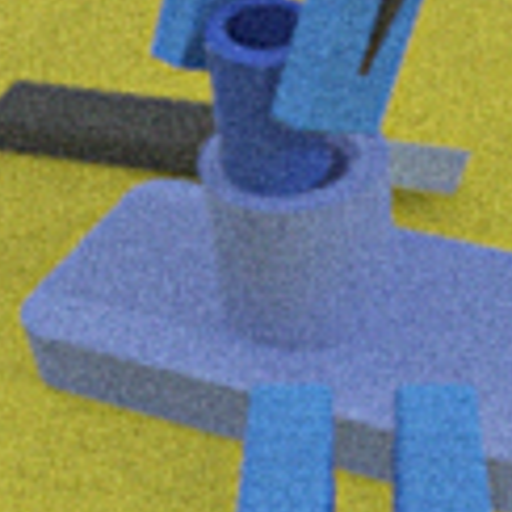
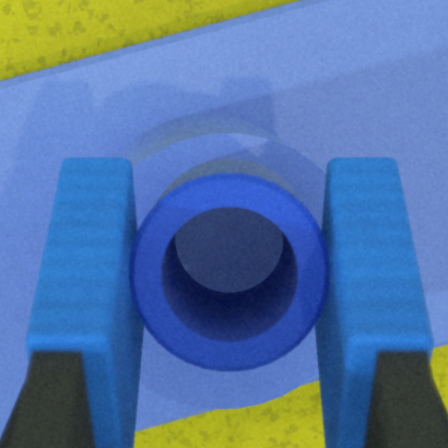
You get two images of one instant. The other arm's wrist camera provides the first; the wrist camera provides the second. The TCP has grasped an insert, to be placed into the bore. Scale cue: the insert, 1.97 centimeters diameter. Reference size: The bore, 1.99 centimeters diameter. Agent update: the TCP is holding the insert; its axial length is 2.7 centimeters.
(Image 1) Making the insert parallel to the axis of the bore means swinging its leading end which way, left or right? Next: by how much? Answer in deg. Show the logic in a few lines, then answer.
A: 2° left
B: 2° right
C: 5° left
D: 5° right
Leading end at (274, 162)
20 mm back along its center line: (267, 62)
If it were straight, that would be at (263, 55)
The difference has a component of 3.6 px right
At about 5.94 px/mm, that's 3.6 / 5.94 = 0.6 mm
Its tail end leans asin(0.6 / 20) = 2° that way, so its leading end points left
Answer: B

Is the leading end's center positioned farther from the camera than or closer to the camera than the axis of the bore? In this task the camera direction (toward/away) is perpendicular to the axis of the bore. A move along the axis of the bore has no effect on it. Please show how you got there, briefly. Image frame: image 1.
Image 1: leading end at (274, 162), bore at (294, 156)
Image 2: leading end at (229, 239), bore at (226, 276)
Let g be the gap along the axis, d the offset away from image 1's camera, and s the offset to the right in image 1
s ≈ -3.6 mm
In image 1 it looks -0.7 mm out along the axis: 0.86 g + 0.52 d = -0.7
In image 2 it looks -4.0 mm out along the axis: 0.24 g + 0.9 d + 0.35 s = -4.0
Solving: g = 1.2 mm, d = -3.4 mm
Answer: Closer

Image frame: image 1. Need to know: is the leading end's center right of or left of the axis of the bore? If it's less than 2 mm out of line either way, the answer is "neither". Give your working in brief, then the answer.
Leading end at (274, 162), bore at (294, 156)
Gap along the axis ≈ 1.3 mm
Pushed straight in, it lands at (275, 168)
Its miss has a component of 19.6 px left
Scale that way ≈ 5.45 px/mm
Offset = 19.6 / 5.45 = 3.6 mm
Answer: Left

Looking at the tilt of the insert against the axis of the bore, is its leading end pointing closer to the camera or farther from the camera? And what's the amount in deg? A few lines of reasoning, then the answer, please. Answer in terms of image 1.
If it were straight, the insert would be seen about 59° from end-on
It's seen about 52° from end-on
Its tail end leans 59 - 52 = 7° closer to the camera, so its leading end points farther from the camera
Answer: Farther, 7°
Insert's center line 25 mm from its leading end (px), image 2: (229, 272)
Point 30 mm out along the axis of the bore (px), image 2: (256, 345)
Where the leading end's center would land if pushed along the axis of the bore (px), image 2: (228, 237)
